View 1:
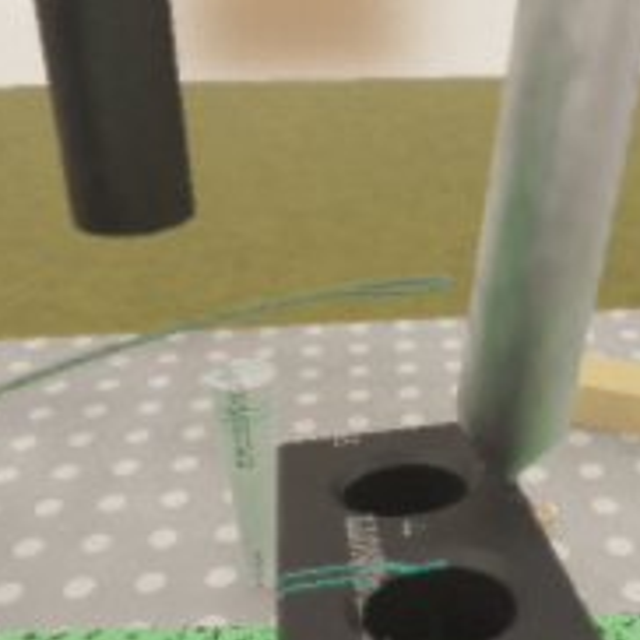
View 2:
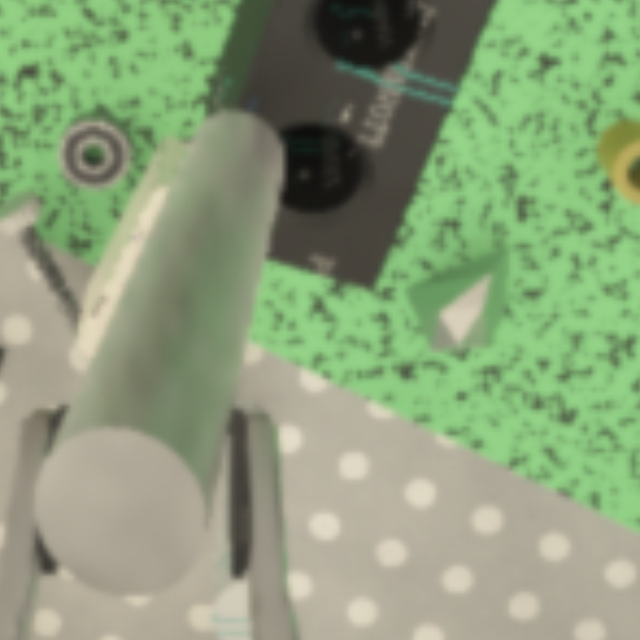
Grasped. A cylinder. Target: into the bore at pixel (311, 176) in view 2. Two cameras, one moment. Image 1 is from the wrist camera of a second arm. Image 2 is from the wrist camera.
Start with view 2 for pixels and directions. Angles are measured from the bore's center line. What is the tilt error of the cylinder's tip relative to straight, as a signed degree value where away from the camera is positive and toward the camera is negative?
+12.8°

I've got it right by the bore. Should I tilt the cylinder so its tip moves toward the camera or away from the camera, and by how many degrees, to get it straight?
Tip toward the camera, 12.8°

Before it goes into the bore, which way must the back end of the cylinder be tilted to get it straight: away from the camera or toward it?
The back end must be tilted 12.8° away from the camera.

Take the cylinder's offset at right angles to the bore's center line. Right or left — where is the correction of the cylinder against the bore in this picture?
Right

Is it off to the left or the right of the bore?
left

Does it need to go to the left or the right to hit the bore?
right

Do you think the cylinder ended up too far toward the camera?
Yes

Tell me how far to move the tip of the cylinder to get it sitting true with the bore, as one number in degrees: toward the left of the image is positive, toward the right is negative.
4.8°

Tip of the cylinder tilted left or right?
Right

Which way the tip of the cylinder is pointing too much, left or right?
It points too much to the right.
